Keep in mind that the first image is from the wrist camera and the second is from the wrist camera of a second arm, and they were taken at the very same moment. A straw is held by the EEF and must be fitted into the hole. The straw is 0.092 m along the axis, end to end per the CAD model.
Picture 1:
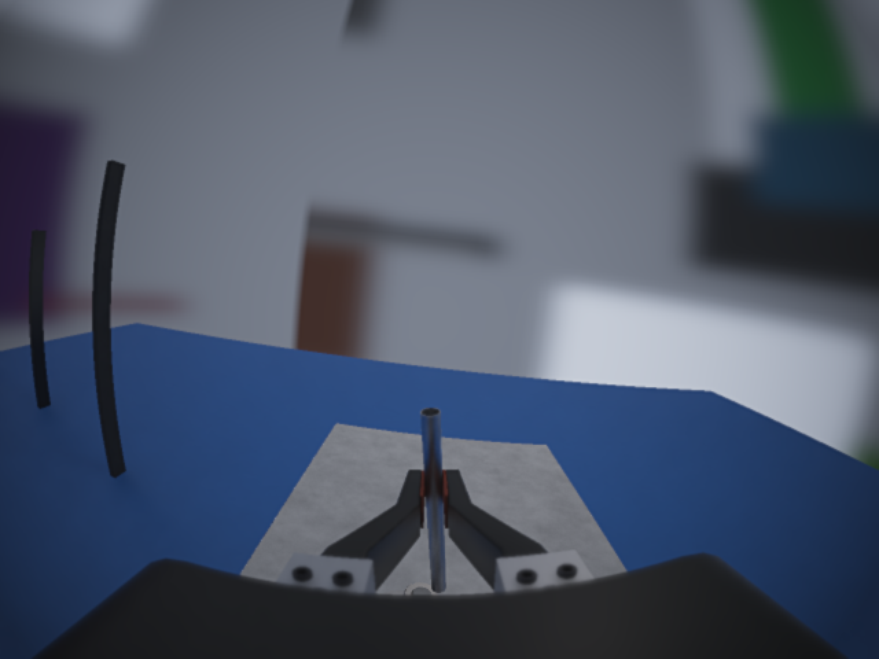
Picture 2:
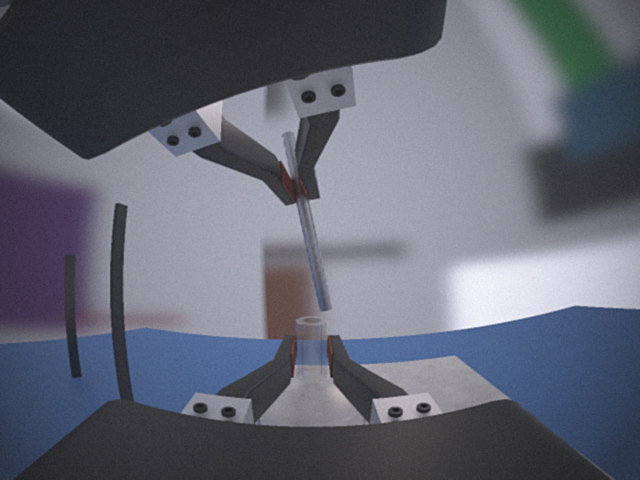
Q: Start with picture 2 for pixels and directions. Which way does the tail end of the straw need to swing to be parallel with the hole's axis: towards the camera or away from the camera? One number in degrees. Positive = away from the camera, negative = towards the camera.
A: -3

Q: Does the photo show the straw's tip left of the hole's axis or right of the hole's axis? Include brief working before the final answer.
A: Leading end at [326, 309], hole at [311, 320]
Gap along the axis ≈ 5.2 mm
Pushed straight in, it lands at [326, 319]
Its miss has a component of 14.3 px right
Scale that way ≈ 2.04 px/mm
Offset = 14.3 / 2.04 = 7.0 mm
Answer: right

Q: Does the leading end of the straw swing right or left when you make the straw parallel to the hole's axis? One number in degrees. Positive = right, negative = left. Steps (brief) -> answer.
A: Leading end at [326, 309]
50 mm back along its center line: [304, 210]
If it were straight, that would be at [326, 206]
The difference has a component of 22.1 px left
At about 2.06 px/mm, that's 22.1 / 2.06 = 10.7 mm
Its tail end leans asin(10.7 / 50) = 12° that way, so its leading end points right
Answer: -12
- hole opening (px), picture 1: [421, 595]
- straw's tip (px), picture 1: [438, 587]
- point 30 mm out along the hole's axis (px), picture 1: [434, 556]
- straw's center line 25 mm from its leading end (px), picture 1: [437, 553]
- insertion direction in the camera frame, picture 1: [-0.18, 0.95, 0.25]
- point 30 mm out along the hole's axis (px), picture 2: [311, 259]
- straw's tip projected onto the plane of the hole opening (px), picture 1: [436, 593]
